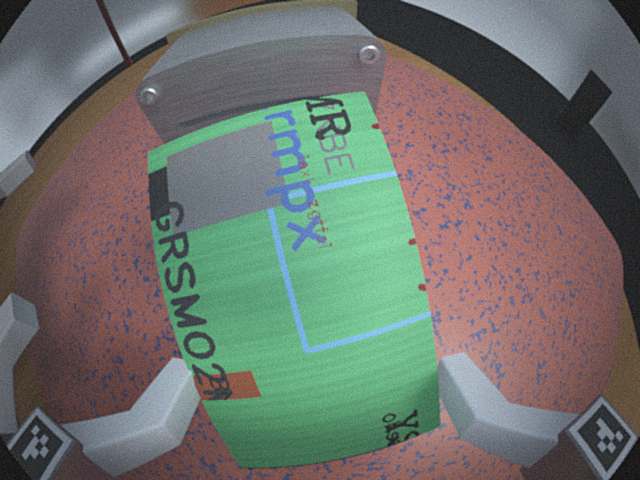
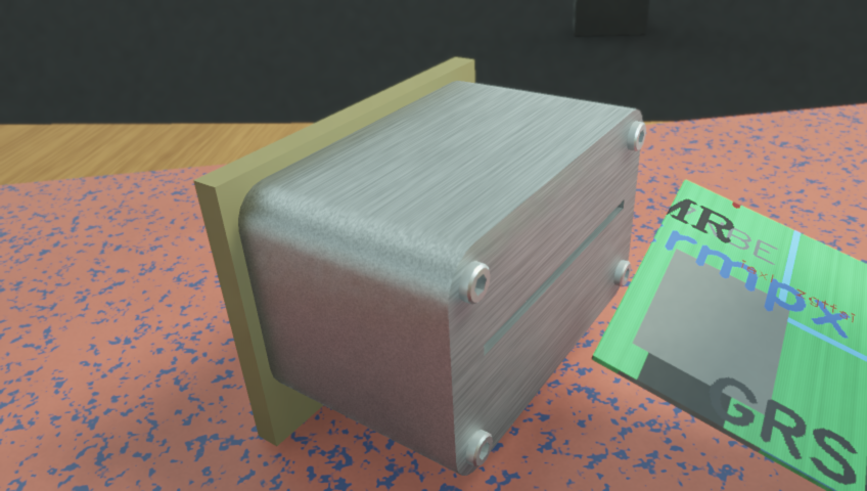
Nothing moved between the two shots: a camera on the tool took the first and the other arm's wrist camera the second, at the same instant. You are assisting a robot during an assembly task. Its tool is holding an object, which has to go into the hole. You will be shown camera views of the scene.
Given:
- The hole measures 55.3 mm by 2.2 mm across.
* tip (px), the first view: (248, 113)
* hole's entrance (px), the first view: (264, 105)
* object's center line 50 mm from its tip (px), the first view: (301, 344)
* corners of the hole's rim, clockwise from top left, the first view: (178, 123), (357, 93), (357, 99), (181, 128)
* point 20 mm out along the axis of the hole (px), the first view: (263, 152)
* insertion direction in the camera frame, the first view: [-0.14, -0.92, 0.37]
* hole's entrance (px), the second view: (564, 266)
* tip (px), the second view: (645, 253)
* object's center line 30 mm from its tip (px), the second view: (831, 347)
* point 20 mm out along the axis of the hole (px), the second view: (675, 299)
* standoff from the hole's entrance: 14.8 mm
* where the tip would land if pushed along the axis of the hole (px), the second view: (561, 231)
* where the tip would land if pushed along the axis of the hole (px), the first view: (252, 83)
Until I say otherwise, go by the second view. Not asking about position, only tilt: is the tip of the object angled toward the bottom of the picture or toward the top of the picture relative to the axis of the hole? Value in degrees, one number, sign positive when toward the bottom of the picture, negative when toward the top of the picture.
-11.7
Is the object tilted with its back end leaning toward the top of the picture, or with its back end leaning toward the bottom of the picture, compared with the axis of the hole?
down
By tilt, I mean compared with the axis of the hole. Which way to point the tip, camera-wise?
Away from the camera.
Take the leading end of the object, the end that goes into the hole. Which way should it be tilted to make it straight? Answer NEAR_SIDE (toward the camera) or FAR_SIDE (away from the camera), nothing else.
FAR_SIDE
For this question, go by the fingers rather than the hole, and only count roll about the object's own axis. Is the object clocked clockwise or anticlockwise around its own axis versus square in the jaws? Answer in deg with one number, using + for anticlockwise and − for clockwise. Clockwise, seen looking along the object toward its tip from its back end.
-1.1
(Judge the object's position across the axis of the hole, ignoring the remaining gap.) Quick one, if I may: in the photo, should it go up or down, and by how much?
Down, 5.8 mm
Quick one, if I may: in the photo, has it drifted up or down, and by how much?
Up, 5.8 mm
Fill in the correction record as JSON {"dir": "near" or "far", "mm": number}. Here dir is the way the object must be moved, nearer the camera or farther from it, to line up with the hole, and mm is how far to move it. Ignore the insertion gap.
{"dir": "far", "mm": 6.0}
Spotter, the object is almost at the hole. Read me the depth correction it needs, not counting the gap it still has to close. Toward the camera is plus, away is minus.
-6.0 mm
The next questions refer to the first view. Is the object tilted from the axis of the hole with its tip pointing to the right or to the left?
left
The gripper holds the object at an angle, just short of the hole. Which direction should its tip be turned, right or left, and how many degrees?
Right, 10.5 degrees
